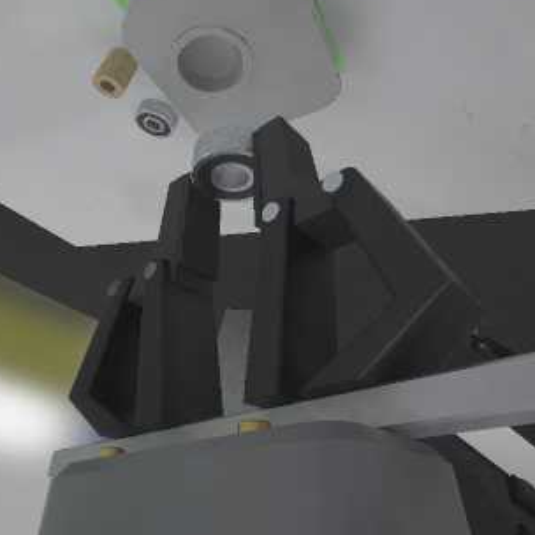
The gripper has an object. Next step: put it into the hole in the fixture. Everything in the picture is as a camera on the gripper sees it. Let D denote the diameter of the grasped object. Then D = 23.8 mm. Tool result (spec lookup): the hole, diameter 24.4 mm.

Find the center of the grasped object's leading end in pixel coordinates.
x=233, y=154

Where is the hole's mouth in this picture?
x=211, y=66

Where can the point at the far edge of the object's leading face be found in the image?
x=231, y=180

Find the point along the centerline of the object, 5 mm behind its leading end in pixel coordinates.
x=233, y=167

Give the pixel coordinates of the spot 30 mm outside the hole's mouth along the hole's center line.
x=206, y=121

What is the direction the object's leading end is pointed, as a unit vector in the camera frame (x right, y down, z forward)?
[0.00, -0.75, 0.66]

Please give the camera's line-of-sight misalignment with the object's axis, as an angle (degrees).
47 deg

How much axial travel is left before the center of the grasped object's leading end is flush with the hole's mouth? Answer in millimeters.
45.8 mm

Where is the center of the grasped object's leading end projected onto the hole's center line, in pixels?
x=204, y=157

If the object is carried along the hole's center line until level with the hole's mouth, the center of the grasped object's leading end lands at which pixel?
x=234, y=63

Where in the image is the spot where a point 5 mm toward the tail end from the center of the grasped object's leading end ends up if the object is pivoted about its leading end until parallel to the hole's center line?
x=233, y=167

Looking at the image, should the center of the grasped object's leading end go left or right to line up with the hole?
Left

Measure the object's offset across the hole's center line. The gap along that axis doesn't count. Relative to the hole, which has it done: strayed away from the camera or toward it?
toward

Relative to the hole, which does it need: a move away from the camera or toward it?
away
